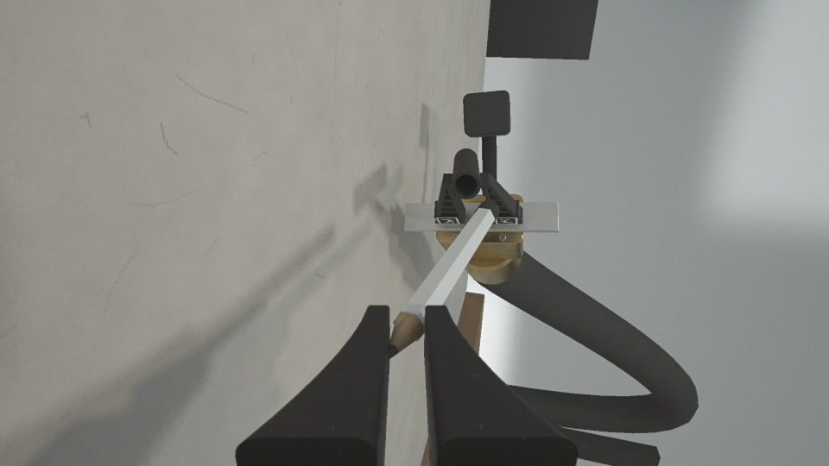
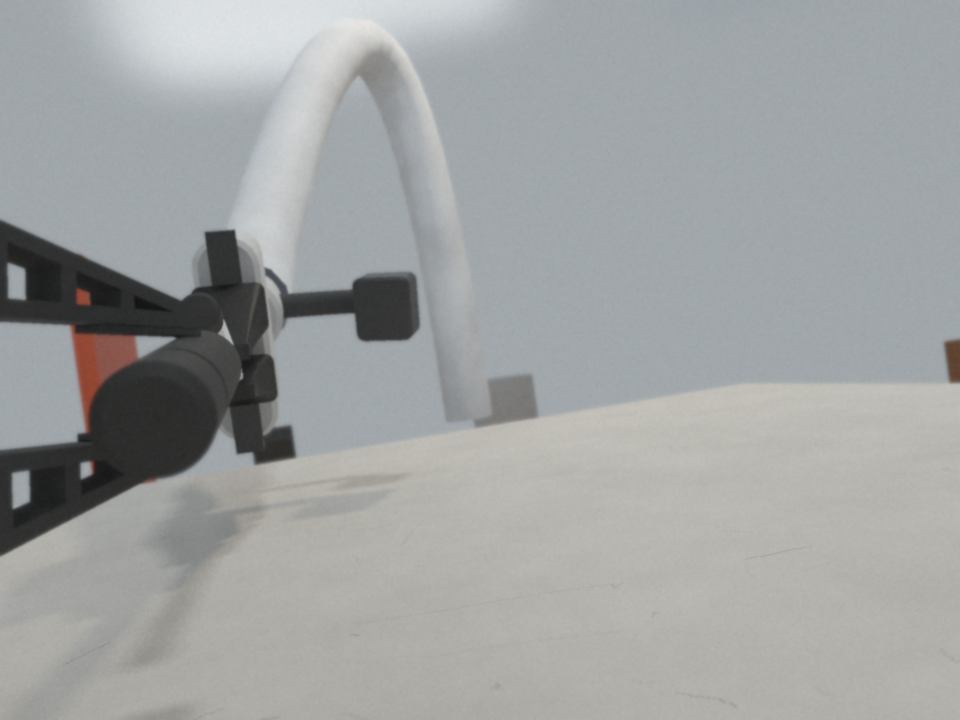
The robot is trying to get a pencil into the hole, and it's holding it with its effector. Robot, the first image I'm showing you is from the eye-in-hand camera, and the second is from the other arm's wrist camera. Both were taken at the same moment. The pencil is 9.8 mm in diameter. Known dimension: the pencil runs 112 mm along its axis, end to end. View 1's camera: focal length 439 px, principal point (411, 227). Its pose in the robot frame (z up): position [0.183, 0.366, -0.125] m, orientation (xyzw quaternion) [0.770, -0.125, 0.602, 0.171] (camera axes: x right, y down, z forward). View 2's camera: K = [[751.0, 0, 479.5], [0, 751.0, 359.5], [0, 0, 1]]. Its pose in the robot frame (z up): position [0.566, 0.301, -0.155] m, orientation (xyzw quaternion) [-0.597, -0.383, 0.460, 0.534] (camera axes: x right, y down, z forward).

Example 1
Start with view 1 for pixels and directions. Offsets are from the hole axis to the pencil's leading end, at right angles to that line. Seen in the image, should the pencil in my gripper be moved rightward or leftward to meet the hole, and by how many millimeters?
Leftward, 10.3 mm
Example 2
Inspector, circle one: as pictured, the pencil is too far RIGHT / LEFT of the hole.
Right
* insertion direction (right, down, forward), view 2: [0.25, 0.10, -0.96]
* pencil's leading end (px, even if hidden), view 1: (489, 209)
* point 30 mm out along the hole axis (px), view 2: (214, 354)
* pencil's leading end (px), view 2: (198, 311)
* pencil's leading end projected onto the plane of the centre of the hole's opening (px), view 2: (182, 316)
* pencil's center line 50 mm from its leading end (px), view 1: (458, 254)
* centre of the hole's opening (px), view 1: (466, 185)
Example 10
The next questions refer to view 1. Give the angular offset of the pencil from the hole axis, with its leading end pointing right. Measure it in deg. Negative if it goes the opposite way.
16
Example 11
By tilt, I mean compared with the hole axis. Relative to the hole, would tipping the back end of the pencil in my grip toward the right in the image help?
Yes
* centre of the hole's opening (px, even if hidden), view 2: (202, 368)
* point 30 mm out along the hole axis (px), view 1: (466, 203)
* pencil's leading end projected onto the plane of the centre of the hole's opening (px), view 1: (486, 190)
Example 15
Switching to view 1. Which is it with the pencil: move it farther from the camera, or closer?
Move it closer to the camera, 3.8 mm.
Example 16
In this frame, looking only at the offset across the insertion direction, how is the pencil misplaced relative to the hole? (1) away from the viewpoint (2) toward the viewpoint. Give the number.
1
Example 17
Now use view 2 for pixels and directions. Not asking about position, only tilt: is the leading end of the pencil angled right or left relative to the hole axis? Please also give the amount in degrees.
0 degrees
